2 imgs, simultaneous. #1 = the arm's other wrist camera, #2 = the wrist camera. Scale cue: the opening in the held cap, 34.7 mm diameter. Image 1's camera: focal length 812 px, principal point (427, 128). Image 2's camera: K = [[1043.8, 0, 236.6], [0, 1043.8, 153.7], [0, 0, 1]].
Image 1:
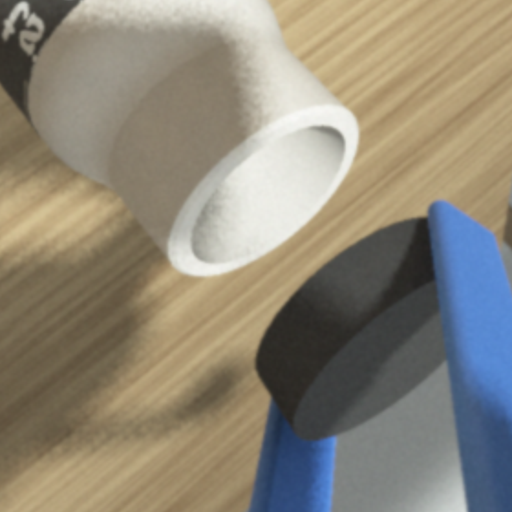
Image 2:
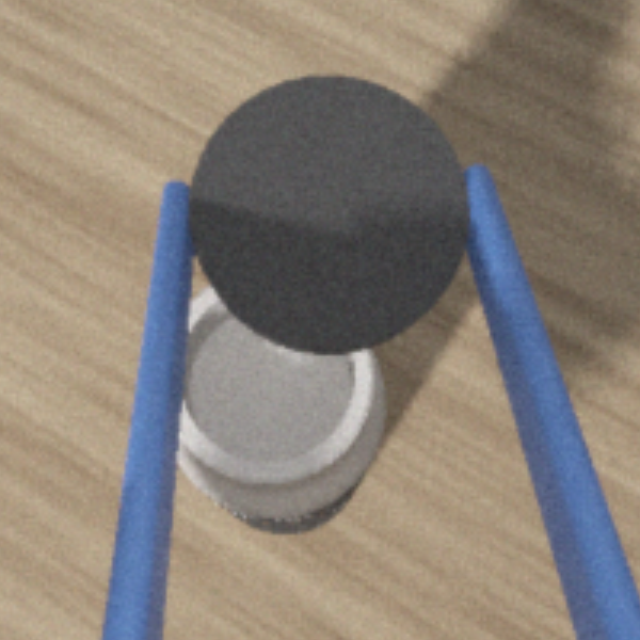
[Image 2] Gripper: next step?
Tilt the held cap's tail end 7° toward the top of the picture, pivoting on its leading end. Shift the held cap 0.97 cm to the left and 1.93 cm toward the bottom of the picture. Then slide it straight on.
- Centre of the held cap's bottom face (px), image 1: (359, 302)
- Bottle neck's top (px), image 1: (272, 196)
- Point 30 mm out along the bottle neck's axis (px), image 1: (406, 348)
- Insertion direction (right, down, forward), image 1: [-0.67, -0.65, 0.36]
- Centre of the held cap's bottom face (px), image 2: (326, 223)
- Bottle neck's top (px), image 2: (266, 371)
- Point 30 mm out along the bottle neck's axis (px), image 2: (257, 329)
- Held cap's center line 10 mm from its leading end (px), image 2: (327, 210)
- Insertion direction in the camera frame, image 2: [0.07, 0.37, 0.93]
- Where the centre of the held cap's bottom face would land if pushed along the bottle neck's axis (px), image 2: (324, 251)
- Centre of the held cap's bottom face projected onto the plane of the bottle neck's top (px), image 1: (304, 240)

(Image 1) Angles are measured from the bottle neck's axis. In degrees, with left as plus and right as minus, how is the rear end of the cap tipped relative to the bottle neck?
+4°

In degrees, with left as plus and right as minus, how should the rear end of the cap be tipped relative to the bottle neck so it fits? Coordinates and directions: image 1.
-4°
